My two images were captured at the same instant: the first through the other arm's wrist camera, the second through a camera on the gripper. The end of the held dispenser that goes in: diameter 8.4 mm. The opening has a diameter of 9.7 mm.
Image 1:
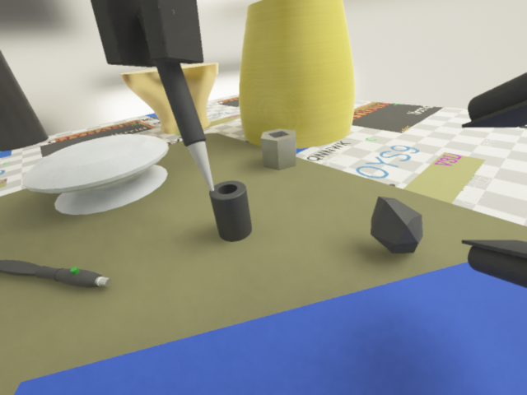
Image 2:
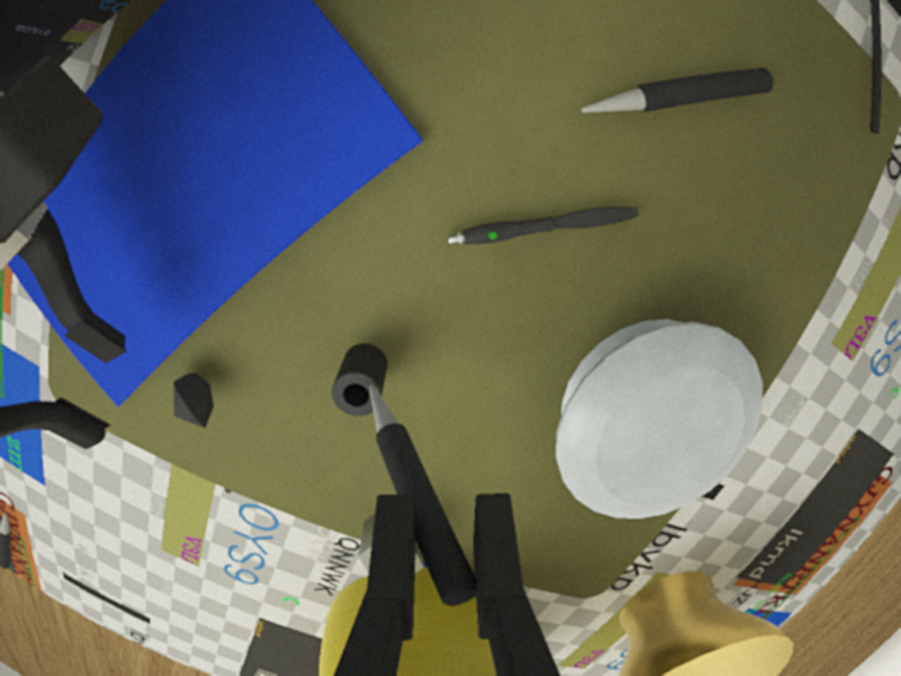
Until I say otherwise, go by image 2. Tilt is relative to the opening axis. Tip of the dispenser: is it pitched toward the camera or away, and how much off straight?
Toward, 9°

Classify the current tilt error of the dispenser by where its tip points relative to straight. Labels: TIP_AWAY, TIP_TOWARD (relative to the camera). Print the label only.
TIP_TOWARD

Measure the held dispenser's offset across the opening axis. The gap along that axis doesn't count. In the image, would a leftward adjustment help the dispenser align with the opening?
Yes

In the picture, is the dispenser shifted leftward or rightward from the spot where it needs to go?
It's shifted rightward.

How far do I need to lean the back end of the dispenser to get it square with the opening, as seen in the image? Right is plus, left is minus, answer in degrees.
-24°

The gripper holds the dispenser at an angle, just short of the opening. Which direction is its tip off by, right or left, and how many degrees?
Left, 24 degrees

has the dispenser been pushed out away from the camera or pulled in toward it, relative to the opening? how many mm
pulled in toward the camera, 6 mm

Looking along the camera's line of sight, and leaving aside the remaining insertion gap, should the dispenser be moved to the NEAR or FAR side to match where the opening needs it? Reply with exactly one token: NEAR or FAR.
FAR

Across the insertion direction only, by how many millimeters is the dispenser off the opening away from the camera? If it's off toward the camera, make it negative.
-6 mm
